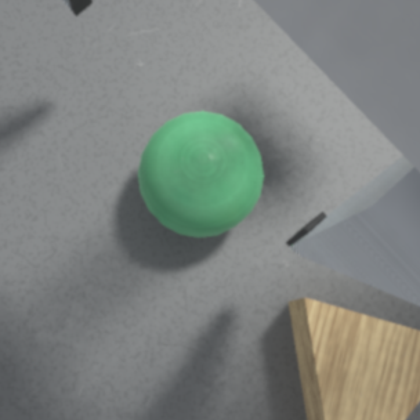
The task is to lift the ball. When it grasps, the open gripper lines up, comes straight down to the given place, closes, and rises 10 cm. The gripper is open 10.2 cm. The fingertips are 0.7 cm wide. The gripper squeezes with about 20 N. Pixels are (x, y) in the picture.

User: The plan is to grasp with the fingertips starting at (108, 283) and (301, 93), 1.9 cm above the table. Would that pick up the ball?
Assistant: Yes.
